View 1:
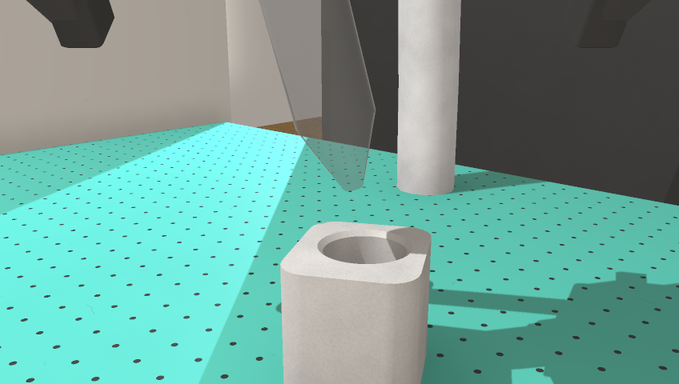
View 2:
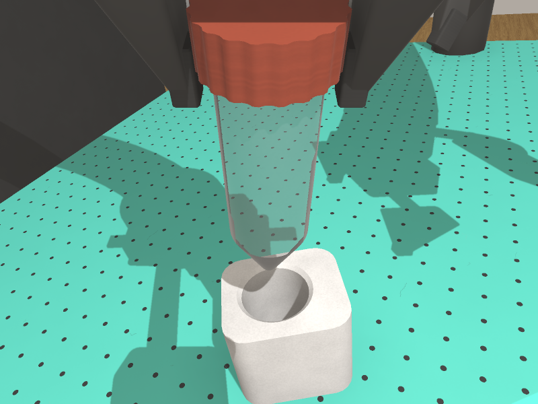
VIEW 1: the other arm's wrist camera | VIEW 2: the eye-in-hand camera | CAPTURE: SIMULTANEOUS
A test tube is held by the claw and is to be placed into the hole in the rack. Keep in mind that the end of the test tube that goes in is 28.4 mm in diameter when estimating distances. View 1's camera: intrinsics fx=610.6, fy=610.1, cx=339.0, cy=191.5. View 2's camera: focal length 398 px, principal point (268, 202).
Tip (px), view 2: (268, 262)
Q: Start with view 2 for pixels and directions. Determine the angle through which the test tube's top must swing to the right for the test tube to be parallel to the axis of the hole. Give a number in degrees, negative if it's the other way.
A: -5.7
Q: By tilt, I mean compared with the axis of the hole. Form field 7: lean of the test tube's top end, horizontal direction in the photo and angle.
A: Right, 5.7°
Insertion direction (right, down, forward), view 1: [0.00, 0.96, 0.28]
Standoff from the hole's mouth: 22 mm
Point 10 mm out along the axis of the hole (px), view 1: (365, 219)
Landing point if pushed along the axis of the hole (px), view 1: (353, 244)
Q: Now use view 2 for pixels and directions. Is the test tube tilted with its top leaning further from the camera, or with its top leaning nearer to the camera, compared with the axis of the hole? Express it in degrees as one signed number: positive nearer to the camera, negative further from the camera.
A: +13.5
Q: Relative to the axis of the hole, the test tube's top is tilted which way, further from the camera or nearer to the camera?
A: Nearer
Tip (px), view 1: (353, 187)
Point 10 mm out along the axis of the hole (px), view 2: (271, 274)
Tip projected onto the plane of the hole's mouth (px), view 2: (275, 297)
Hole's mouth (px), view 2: (274, 290)
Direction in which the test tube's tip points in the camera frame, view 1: [0.25, 0.92, 0.31]
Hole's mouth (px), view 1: (364, 245)
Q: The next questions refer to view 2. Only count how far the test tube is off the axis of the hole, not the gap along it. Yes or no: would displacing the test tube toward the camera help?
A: No
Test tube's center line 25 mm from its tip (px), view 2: (268, 225)
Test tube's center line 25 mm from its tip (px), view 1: (335, 120)
